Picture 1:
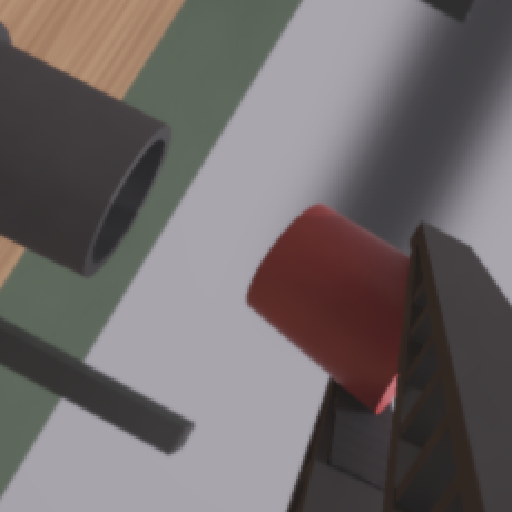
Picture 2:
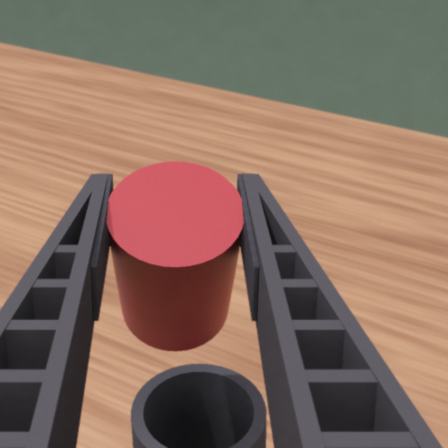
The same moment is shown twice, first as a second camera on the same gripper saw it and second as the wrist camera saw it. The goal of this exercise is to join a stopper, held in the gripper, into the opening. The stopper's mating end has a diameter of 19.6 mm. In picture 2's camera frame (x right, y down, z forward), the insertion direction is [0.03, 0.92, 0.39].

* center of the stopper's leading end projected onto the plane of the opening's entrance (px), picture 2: [179, 410]
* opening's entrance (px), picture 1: [129, 201]
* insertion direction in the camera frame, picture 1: [-0.88, -0.46, -0.09]
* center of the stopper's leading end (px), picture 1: [287, 255]
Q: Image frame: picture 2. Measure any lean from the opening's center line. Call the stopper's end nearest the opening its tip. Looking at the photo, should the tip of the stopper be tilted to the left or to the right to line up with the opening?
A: To the right.
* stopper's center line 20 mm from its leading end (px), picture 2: [175, 226]
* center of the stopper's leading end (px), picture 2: [175, 303]
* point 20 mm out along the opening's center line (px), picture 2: [195, 320]
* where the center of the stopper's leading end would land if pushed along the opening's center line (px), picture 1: [138, 180]
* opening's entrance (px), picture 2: [198, 410]
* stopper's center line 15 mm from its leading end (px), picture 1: [370, 315]
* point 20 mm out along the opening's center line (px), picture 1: [255, 264]
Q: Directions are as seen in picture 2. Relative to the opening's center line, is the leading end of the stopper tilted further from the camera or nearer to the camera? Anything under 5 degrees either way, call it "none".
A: further
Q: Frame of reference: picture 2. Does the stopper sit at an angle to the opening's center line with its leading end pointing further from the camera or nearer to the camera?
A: further
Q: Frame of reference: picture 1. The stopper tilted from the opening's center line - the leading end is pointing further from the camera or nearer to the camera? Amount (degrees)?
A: further, 16 degrees
